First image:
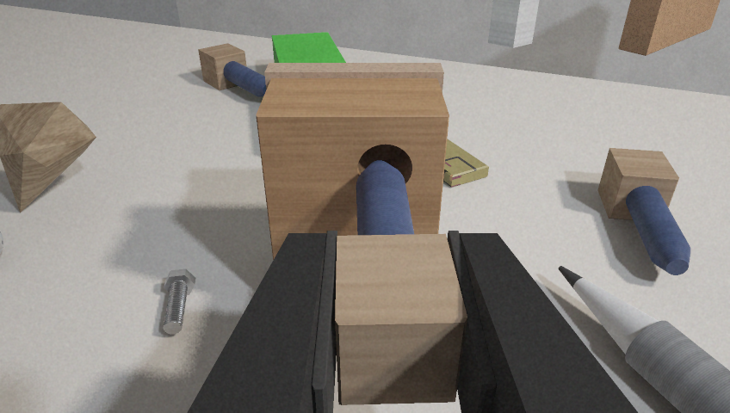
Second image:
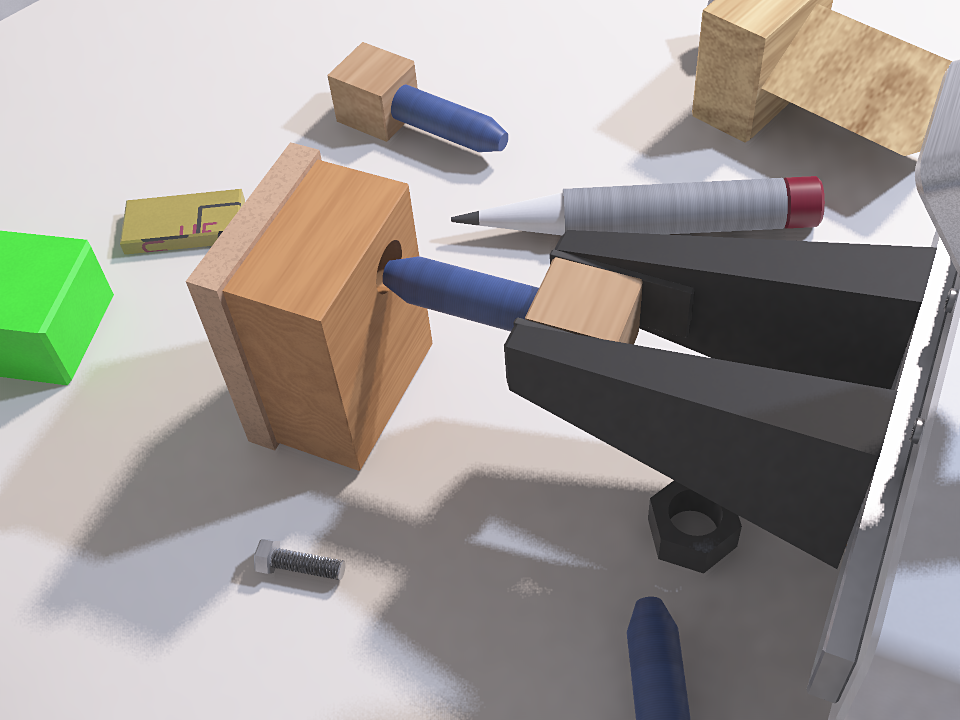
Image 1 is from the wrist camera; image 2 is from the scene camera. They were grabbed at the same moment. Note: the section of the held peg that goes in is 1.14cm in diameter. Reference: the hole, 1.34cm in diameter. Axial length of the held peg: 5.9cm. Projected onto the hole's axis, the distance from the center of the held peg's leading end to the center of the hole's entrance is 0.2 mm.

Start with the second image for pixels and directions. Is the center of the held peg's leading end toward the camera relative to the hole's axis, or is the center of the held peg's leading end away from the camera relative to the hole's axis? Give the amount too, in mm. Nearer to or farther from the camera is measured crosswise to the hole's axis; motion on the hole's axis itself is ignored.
0 mm
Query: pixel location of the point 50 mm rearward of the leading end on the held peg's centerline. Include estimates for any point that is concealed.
(588,327)
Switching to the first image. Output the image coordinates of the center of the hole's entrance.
(384,169)
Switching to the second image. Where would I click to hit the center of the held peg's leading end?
(387,272)
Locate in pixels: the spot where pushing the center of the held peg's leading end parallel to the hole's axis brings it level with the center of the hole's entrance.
(386,272)
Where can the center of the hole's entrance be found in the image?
(389,267)
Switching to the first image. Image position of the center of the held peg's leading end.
(379,171)
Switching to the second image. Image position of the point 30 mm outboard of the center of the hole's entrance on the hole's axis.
(505,301)
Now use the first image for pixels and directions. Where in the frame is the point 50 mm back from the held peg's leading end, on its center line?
(394,321)
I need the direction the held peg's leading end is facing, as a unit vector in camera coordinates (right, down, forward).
[-0.03, -0.55, 0.83]
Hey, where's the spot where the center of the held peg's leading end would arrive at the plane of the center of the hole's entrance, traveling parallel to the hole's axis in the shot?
(379,170)
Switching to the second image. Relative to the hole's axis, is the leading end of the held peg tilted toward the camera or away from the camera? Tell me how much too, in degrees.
Toward, 1°
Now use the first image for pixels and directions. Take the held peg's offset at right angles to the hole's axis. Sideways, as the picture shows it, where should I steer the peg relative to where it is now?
Further right
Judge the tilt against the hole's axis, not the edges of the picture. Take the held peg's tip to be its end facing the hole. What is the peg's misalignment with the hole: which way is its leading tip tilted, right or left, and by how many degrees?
Left, 2 degrees
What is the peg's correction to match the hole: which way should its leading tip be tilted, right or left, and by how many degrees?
Right, 2 degrees
